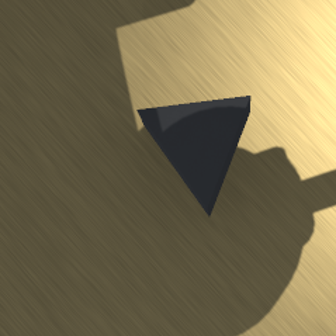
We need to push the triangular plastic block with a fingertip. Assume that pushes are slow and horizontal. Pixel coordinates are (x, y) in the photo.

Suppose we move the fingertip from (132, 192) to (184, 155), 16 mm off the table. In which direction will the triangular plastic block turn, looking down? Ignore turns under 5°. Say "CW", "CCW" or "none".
none
